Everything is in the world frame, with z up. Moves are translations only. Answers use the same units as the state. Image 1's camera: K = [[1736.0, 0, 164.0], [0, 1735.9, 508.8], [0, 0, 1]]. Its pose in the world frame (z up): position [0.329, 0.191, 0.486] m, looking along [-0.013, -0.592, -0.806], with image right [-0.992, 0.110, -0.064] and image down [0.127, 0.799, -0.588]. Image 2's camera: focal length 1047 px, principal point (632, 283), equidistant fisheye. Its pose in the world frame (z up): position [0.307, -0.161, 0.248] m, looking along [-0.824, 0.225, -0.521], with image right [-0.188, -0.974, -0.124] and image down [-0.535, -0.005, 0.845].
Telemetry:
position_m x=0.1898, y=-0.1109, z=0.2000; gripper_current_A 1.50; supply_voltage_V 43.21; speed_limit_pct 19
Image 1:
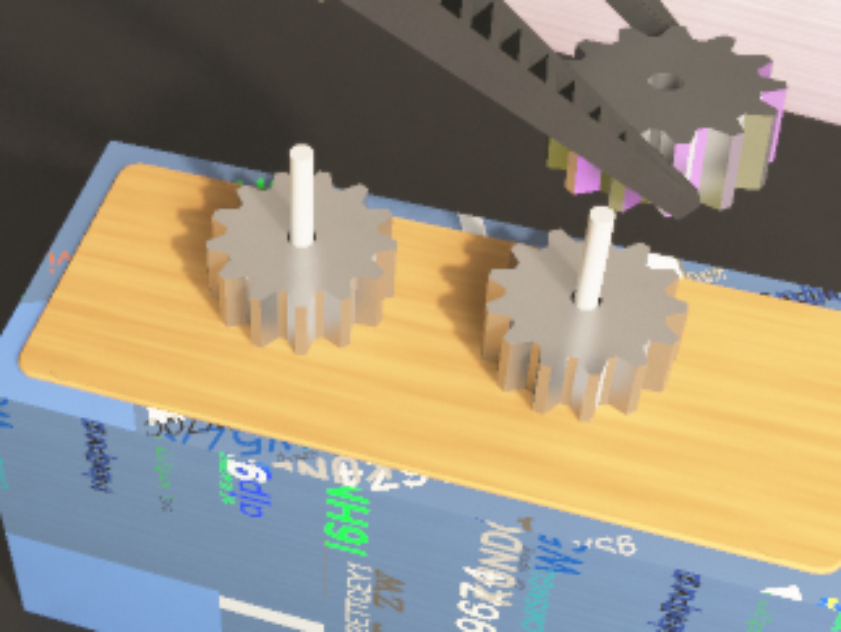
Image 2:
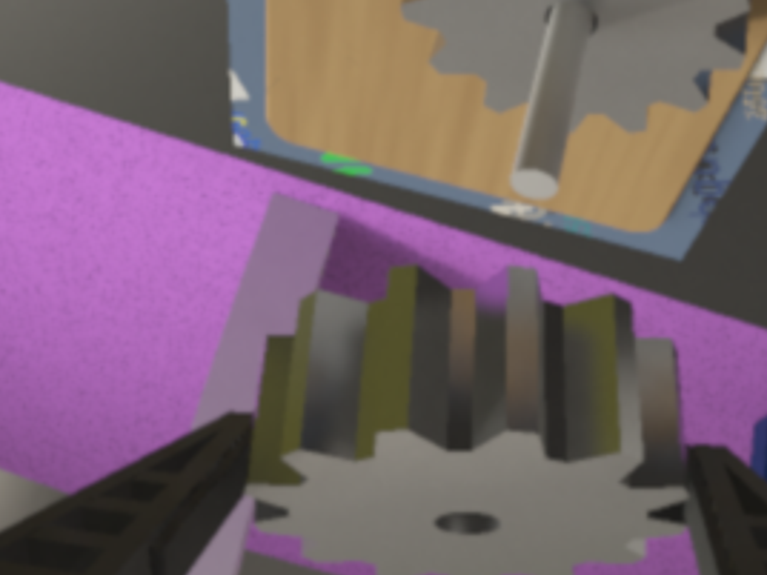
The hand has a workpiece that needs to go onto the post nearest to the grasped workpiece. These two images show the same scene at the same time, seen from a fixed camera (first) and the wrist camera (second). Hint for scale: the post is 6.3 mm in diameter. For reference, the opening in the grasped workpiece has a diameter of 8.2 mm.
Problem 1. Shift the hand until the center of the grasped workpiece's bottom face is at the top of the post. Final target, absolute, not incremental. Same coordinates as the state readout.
x=0.1978, y=-0.1172, z=0.1751
